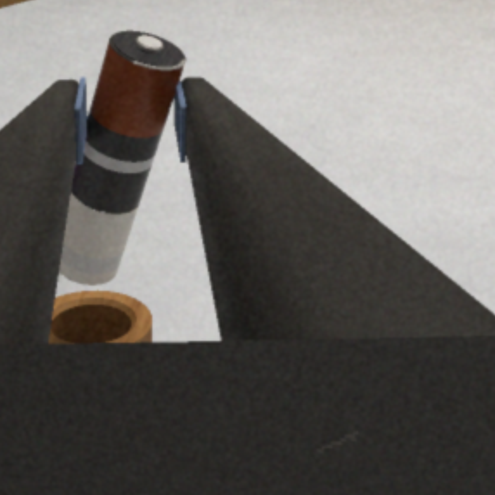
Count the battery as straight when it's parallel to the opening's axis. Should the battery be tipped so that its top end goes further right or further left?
left

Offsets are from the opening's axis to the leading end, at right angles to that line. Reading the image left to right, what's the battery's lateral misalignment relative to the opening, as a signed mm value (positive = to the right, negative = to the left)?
-1 mm

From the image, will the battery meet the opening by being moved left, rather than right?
No

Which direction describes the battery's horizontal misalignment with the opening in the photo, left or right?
Left

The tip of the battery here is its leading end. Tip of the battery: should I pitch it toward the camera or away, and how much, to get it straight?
Toward, 13°

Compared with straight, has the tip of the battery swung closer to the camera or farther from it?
farther
